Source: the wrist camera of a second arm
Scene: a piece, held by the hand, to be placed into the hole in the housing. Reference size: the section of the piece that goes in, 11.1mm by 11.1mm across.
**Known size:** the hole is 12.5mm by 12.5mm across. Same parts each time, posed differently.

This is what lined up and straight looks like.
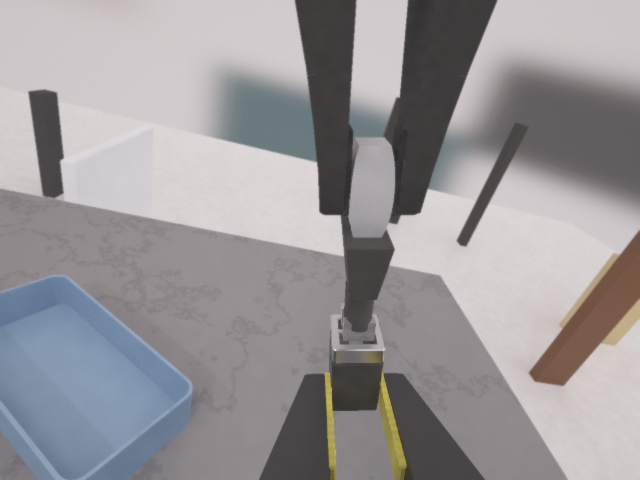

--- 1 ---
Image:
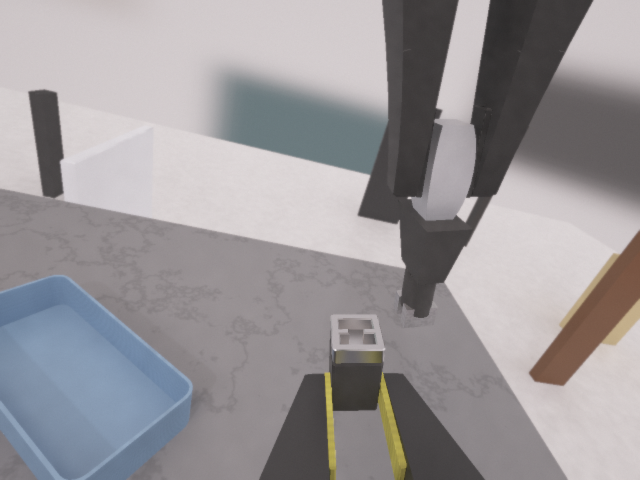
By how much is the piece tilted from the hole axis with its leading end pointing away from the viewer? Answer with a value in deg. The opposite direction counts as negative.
0
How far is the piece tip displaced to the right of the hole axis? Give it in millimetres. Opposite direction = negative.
+19
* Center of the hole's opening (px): (356, 330)
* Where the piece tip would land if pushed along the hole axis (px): (410, 327)

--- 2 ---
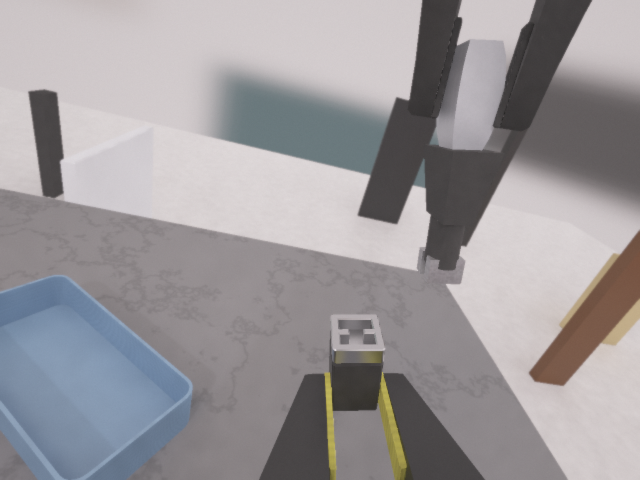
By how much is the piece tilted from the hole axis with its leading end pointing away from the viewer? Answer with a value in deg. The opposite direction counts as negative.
-9
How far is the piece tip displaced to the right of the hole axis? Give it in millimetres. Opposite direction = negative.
+25
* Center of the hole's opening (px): (356, 330)
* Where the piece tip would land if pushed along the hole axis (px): (425, 330)

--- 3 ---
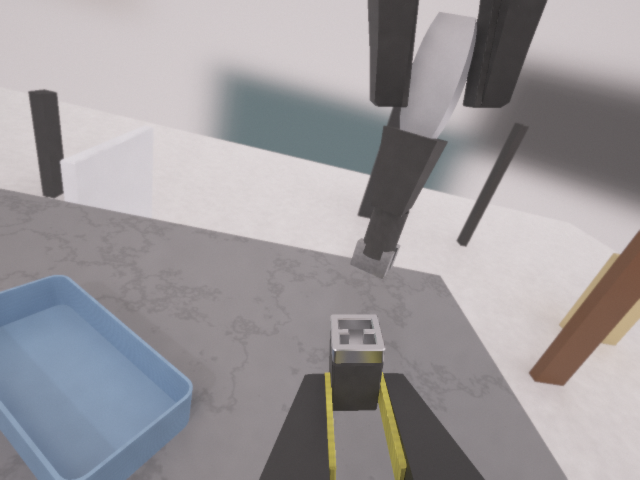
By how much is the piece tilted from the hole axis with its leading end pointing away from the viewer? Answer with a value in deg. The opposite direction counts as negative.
-8
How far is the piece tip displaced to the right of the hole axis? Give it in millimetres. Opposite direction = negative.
+3
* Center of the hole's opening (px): (356, 330)
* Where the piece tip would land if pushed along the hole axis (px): (364, 336)

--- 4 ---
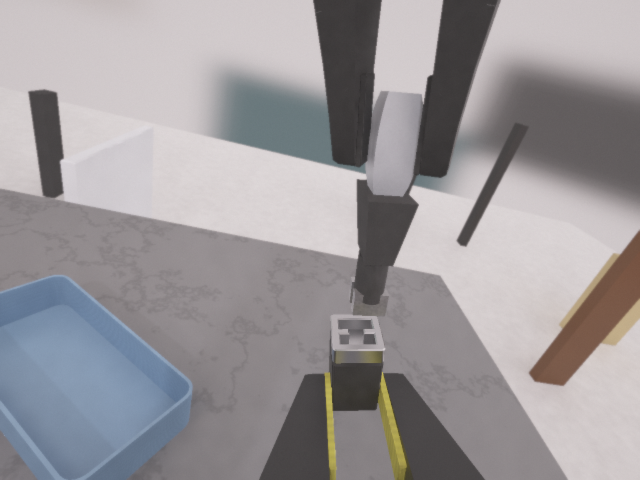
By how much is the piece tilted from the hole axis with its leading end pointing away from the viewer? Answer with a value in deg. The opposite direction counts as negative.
-5
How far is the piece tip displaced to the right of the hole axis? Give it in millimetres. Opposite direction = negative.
+2
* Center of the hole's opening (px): (356, 330)
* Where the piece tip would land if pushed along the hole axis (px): (363, 333)

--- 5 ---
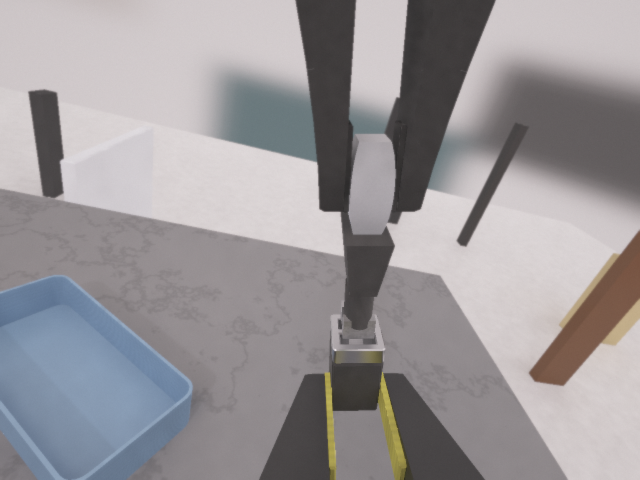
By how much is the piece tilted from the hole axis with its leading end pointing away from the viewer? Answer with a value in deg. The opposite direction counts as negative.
0
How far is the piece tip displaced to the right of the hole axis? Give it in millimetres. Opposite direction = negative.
0
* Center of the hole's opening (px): (356, 330)
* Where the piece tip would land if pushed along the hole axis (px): (356, 330)

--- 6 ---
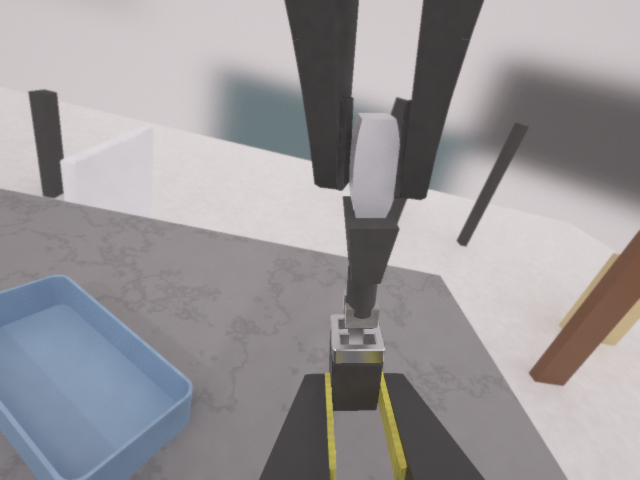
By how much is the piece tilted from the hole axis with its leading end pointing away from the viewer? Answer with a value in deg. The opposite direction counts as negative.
0
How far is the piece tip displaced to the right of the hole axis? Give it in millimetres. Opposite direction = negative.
+1
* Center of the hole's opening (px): (356, 330)
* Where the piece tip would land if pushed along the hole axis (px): (358, 331)

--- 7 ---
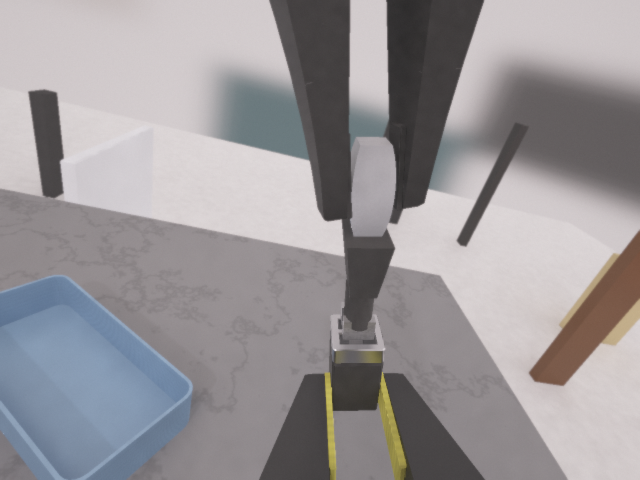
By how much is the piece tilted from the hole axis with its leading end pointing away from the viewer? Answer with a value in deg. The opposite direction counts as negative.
0
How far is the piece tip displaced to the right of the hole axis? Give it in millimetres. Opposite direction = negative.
0
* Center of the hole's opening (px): (356, 330)
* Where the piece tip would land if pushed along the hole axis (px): (356, 329)
